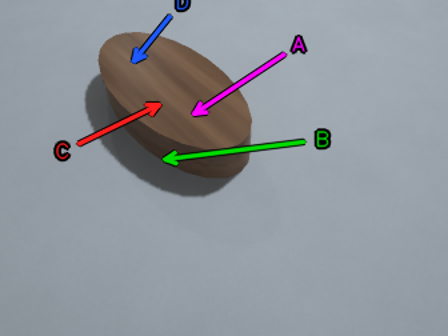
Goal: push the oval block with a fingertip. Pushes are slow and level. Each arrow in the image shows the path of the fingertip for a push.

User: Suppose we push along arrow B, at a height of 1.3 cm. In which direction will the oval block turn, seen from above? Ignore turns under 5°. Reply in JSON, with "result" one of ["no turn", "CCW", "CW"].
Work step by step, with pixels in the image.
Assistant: The push goes from (303, 141) to (165, 159).
In the image, it goes mostly left.
The center of mass is at (169, 95). Projected to the push's height, it's at (168, 89).
The push's line passes below the center of mass.
Pushing left, below the center of mass, turns it clockwise.
Answer: {"result": "CW"}
